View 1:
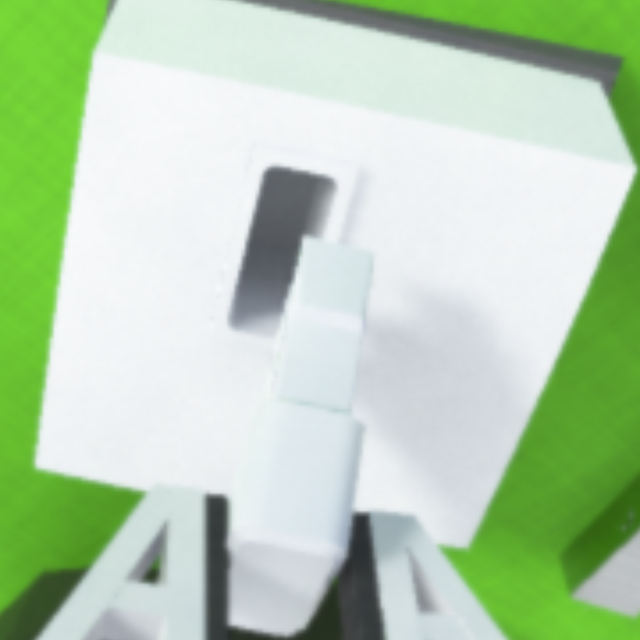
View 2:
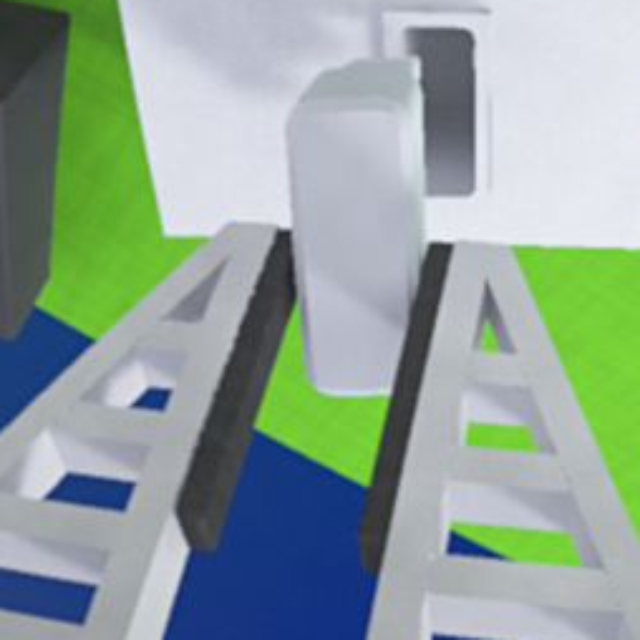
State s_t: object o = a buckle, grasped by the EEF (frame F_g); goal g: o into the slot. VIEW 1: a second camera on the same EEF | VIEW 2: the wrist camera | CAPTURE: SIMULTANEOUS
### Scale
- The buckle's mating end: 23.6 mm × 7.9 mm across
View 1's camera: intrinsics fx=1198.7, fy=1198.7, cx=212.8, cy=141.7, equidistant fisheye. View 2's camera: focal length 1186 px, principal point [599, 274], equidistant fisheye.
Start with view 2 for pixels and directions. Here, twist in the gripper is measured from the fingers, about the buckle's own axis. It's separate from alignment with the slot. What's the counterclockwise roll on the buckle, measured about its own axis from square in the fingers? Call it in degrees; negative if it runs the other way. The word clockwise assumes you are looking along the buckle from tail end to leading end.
4

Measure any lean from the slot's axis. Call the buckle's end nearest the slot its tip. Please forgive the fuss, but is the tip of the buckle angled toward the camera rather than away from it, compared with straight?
No

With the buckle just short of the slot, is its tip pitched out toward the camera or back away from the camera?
Back away from the camera

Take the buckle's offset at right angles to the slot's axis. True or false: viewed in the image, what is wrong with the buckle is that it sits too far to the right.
False

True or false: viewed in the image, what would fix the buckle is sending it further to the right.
True

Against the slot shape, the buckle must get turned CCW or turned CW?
CW

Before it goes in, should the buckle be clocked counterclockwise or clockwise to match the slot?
clockwise
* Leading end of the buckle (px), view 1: [322, 297]
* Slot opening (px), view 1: [280, 257]
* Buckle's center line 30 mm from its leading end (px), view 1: [280, 535]
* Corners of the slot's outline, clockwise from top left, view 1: [265, 162], [340, 178], [293, 342], [224, 328]
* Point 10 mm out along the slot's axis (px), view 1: [276, 306]
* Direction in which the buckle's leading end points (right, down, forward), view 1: [0.19, -0.74, 0.65]
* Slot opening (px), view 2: [438, 116]
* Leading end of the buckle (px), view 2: [388, 148]
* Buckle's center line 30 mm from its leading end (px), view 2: [361, 232]
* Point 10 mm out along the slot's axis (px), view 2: [431, 165]
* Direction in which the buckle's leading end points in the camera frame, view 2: [-0.09, -0.36, 0.93]
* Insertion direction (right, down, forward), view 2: [-0.02, -0.66, 0.75]
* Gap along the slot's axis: 6.6 mm
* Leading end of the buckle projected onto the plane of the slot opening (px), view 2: [394, 116]
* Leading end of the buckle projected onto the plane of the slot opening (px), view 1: [323, 264]
